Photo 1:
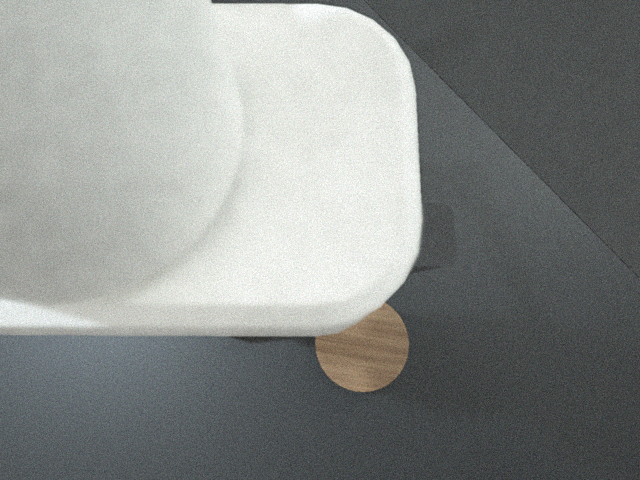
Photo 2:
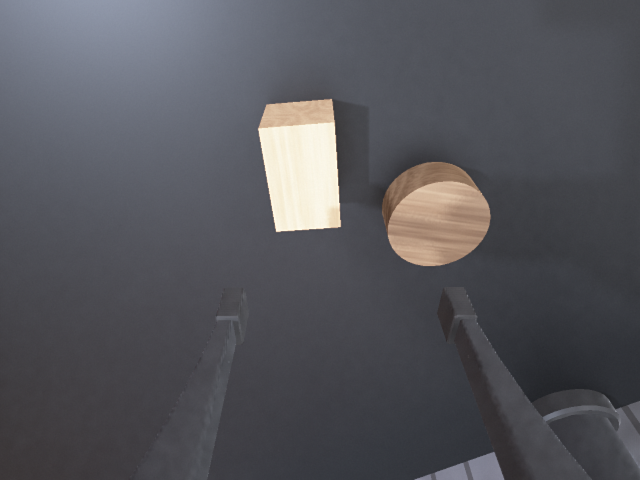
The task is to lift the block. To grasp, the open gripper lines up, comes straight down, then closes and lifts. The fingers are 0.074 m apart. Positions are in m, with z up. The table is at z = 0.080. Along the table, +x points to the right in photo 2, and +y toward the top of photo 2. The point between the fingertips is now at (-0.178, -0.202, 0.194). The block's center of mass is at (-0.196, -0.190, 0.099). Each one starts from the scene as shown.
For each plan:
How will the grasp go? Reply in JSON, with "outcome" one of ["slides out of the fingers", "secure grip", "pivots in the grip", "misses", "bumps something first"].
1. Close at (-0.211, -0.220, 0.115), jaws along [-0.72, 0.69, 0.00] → {"outcome": "slides out of the fingers"}
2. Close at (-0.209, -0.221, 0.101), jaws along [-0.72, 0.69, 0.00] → {"outcome": "slides out of the fingers"}
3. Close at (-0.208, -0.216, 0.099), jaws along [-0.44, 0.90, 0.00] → {"outcome": "slides out of the fingers"}
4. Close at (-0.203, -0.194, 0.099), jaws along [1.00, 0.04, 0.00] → {"outcome": "secure grip"}
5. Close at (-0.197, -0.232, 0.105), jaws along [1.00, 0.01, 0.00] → {"outcome": "misses"}
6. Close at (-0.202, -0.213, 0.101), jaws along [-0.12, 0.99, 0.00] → {"outcome": "bumps something first"}
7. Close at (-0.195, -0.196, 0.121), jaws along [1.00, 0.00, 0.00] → {"outcome": "misses"}
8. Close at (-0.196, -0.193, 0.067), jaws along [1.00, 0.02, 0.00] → {"outcome": "bumps something first"}
